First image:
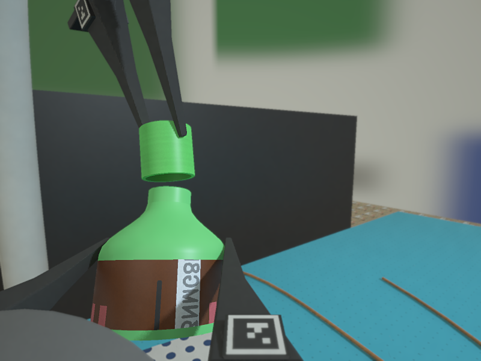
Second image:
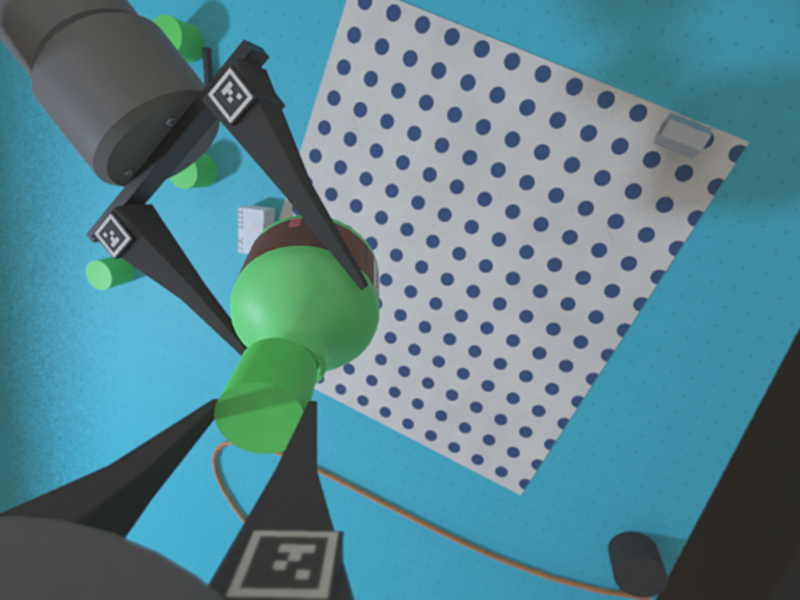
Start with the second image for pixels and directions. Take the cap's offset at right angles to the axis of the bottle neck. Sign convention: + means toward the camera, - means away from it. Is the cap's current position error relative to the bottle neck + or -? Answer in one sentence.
The error is +.
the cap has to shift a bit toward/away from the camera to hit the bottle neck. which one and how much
away, 3 mm
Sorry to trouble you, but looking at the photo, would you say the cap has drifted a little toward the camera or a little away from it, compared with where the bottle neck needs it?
toward
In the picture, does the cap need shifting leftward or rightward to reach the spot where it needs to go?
It needs shifting rightward.
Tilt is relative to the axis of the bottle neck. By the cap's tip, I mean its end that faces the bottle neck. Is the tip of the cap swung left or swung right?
It's swung right.
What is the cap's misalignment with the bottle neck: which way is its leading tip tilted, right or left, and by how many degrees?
Right, 4 degrees
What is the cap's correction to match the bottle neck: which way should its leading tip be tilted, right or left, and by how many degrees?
Left, 4 degrees
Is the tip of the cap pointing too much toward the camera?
No
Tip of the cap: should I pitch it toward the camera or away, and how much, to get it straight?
Toward, 9°
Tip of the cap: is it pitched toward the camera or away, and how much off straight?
Away, 9°
